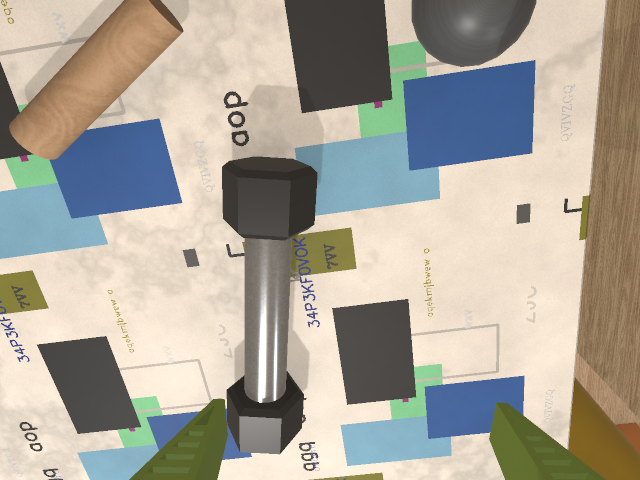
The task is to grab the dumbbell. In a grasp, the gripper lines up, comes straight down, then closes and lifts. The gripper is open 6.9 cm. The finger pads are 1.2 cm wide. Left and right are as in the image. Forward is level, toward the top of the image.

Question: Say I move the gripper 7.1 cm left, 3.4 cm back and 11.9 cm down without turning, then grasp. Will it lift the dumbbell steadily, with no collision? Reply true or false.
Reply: false
